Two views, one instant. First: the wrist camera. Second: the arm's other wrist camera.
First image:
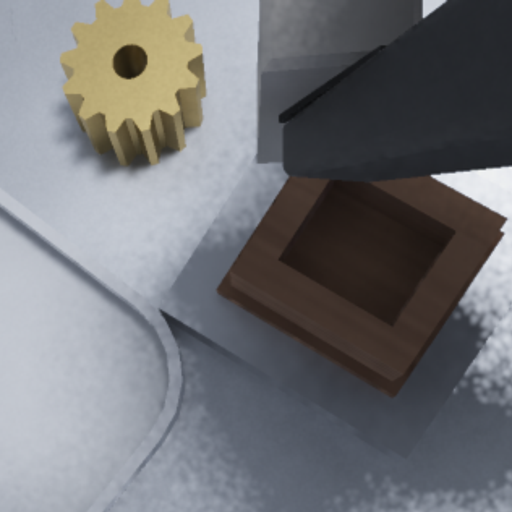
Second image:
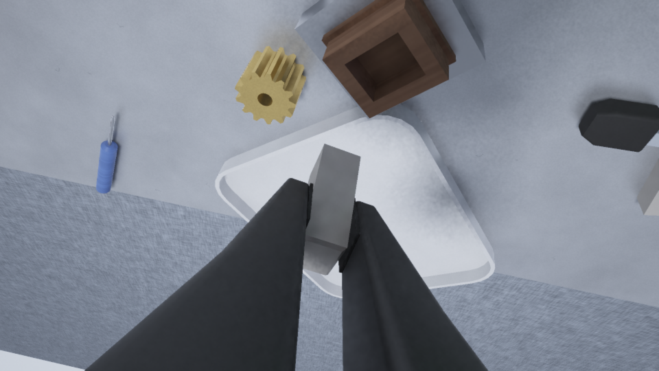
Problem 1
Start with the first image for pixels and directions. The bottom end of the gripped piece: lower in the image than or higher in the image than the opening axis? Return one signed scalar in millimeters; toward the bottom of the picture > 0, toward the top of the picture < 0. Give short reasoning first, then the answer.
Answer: Tip at [315, 118], opening at [365, 245]
Gap along the axis ≈ 42.7 mm
Pushed straight in, it lands at [297, 205]
Its miss has a component of 43.7 px toward the top of the picture
Scale that way ≈ 5.72 px/mm
Offset = 43.7 / 5.72 = 7.6 mm
=> -7.6
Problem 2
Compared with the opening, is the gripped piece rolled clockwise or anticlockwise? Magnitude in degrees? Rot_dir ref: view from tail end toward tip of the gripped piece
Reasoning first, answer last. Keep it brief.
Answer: Across its tip, its midline runs from [263, 121] to [368, 114]
Matched to the opening, that would run from [271, 94] to [360, 143]
So it's rolled about 33° anticlockwise
=> anticlockwise, 33 degrees
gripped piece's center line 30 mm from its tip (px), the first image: [337, 22]
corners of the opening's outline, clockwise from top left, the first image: [338, 165], [456, 231], [392, 326], [277, 259]
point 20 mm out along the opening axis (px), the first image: [381, 215]
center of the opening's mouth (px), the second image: [384, 69]
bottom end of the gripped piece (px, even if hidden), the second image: [334, 164]
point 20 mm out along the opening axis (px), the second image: [379, 102]
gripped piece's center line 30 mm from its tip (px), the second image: [318, 244]
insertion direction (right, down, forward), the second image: [0.18, -0.73, 0.66]
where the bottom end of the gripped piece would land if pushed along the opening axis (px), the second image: [354, 85]
